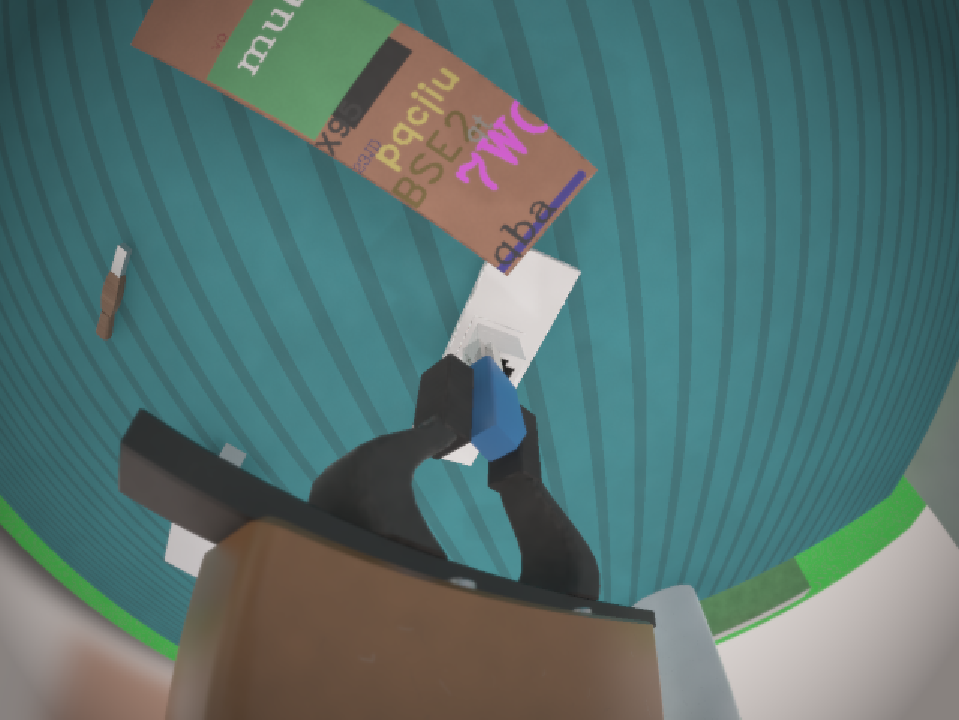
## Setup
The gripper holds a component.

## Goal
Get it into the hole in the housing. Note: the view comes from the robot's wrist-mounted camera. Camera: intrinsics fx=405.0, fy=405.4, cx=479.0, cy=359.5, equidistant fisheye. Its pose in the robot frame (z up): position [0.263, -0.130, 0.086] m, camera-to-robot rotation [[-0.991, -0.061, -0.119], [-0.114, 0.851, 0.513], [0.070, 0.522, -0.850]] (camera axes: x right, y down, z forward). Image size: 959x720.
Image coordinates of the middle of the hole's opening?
[493, 371]

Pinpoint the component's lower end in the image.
[480, 355]

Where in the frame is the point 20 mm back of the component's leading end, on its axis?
[486, 392]

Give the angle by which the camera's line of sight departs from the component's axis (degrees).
31 deg

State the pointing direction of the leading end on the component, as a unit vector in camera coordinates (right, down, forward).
[-0.07, -0.52, 0.85]

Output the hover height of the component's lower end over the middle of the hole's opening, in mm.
1.8 mm

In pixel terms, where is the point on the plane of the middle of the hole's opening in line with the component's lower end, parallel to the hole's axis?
[480, 352]

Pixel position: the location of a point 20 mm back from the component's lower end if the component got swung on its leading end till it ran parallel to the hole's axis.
[486, 392]

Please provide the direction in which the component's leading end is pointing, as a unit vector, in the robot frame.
[0.00, 0.00, -1.00]

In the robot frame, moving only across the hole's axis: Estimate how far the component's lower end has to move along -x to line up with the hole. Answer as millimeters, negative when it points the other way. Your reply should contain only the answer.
5.3

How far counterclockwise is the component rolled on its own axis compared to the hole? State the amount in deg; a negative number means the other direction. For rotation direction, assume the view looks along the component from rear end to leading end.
-32

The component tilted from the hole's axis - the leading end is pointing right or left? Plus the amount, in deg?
0 deg

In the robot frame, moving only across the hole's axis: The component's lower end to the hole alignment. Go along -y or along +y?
+y

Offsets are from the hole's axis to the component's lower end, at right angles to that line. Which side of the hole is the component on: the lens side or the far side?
the lens side

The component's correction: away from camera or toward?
Away from the camera.

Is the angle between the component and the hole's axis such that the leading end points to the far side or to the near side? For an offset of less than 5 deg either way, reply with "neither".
neither
